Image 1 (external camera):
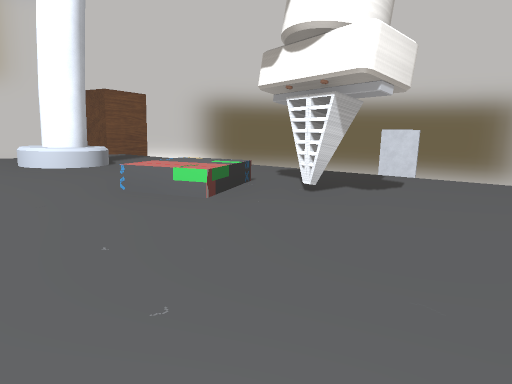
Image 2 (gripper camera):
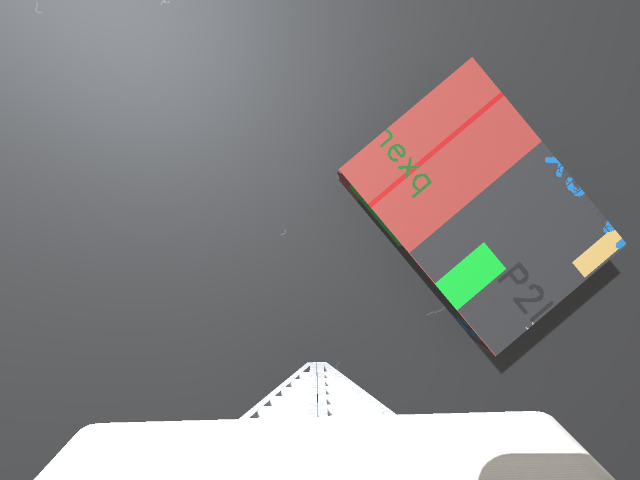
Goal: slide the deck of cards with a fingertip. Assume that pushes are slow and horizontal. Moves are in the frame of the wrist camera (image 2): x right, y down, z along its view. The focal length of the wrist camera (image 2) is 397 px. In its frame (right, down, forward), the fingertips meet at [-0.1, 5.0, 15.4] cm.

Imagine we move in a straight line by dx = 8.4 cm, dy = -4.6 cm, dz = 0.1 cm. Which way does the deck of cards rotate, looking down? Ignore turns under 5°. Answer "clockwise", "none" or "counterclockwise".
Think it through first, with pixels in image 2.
The push goes from [316, 368] to [532, 250].
In image 2, it goes mostly right.
The center of mass is at [474, 208]. Projected to the push's height, it's at [470, 209].
The push's line passes below the center of mass.
Pushing right, below the center of mass, turns it counterclockwise.
Answer: counterclockwise

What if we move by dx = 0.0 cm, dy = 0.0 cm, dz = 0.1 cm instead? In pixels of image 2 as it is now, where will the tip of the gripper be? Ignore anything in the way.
[316, 367]

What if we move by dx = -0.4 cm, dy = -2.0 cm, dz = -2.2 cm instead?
[303, 328]

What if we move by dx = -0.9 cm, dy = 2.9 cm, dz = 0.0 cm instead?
[294, 444]

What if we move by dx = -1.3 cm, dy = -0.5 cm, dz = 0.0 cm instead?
[283, 355]

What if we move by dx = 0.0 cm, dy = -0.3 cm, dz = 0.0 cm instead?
[316, 361]
